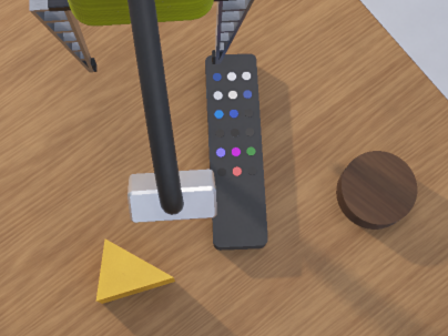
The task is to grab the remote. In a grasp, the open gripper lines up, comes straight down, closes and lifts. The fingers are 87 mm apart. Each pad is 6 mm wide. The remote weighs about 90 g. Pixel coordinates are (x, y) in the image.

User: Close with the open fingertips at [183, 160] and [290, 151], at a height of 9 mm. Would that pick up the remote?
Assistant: Yes
